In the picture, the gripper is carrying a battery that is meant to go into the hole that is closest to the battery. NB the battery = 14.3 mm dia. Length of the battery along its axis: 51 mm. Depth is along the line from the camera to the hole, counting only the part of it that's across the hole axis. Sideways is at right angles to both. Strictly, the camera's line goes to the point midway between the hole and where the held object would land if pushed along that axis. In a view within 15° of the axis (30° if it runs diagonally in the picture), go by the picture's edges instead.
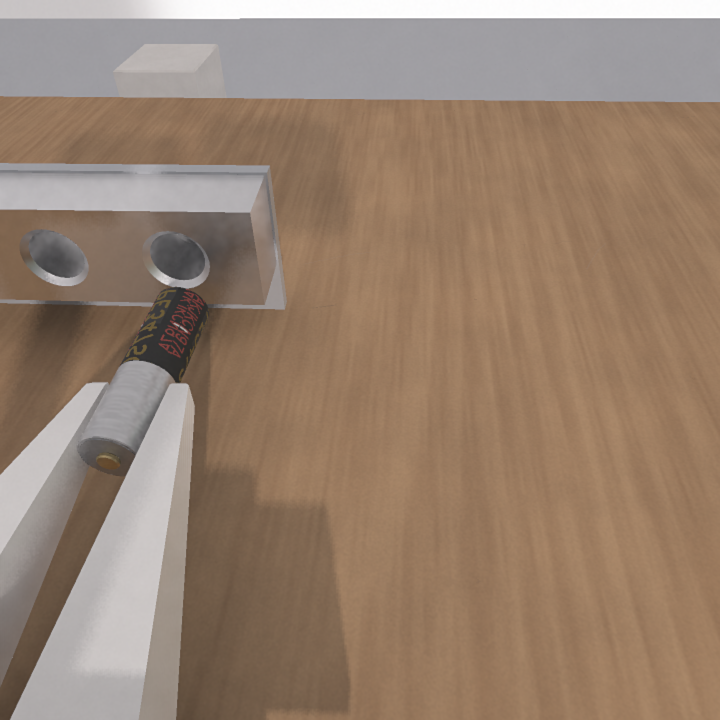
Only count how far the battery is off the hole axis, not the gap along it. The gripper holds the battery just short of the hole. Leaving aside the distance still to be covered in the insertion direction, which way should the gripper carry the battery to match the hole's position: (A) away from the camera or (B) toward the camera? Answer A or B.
B
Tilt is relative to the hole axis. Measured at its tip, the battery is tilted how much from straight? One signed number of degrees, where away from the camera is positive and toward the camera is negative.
-3°
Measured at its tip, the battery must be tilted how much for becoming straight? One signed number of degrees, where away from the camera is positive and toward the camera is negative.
+3°
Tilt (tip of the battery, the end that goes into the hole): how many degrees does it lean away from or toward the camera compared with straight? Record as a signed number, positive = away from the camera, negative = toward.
-3°
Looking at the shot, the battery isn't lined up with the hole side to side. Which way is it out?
Right
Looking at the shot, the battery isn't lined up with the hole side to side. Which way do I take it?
Left
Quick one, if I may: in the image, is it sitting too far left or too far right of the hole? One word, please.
right
